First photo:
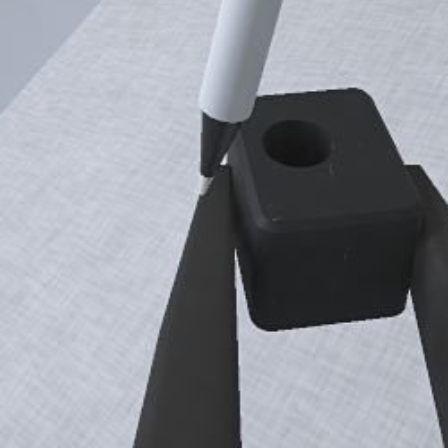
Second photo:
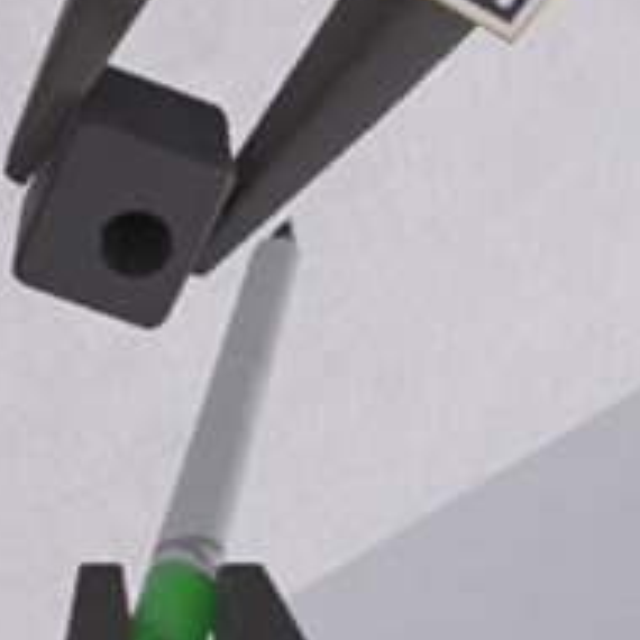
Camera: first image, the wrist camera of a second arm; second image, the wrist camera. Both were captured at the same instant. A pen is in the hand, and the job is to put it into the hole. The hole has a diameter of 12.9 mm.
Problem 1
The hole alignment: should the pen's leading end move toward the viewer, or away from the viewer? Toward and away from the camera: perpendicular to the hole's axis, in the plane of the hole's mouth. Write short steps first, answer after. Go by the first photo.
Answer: The first photo: leading end at (202, 193), hole at (297, 142)
The second photo: leading end at (289, 217), hole at (136, 244)
Let g be the gap along the axis, d the offset away from the first photo's camera, and s the offset to the right in the first photo
s ≈ -15.6 mm
In the first photo it looks -9.1 mm out along the axis: 0.75 g + 0.66 d + 0.04 s = -9.1
In the second photo it looks 24.6 mm across the axis (right is positive): -0.56 d - 0.83 s = 24.6
Solving: g = 7.0 mm, d = -20.8 mm
Answer: Away

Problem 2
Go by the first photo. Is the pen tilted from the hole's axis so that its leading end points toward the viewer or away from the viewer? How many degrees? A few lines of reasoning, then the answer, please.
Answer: If it were straight, the pen would be seen about 45° from end-on
It's seen about 49° from end-on
Its back end leans 49 - 45 = 4° away from the viewer, so its leading end points toward the viewer
Answer: 4° toward

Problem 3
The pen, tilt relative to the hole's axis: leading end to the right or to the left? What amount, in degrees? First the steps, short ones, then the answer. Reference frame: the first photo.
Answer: Leading end at (202, 193)
30 mm back along its center line: (244, 31)
If it were straight, that would be at (201, 33)
The difference has a component of 41.8 px to the right
At about 7.22 px/mm, that's 41.8 / 7.22 = 5.8 mm
Its back end leans asin(5.8 / 30) = 11° that way, so its leading end points to the left
Answer: 11° left

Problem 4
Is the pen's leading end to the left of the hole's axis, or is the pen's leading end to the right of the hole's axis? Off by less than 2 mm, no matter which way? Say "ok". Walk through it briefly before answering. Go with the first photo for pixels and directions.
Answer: Leading end at (202, 193), hole at (297, 142)
Gap along the axis ≈ 7.0 mm
Pushed straight in, it lands at (202, 225)
Its miss has a component of 91.5 px to the left
Scale that way ≈ 5.88 px/mm
Offset = 91.5 / 5.88 = 15.6 mm
Answer: Left

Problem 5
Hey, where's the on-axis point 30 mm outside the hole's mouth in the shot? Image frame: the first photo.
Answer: (307, 1)

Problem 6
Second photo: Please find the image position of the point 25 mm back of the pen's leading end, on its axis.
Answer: (270, 282)

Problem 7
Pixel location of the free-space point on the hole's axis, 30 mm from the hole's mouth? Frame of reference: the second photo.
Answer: (135, 334)

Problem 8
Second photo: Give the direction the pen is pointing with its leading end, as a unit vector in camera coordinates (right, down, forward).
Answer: [0.27, -0.37, 0.89]

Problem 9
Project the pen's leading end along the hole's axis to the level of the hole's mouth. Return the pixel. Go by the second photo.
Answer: (286, 199)
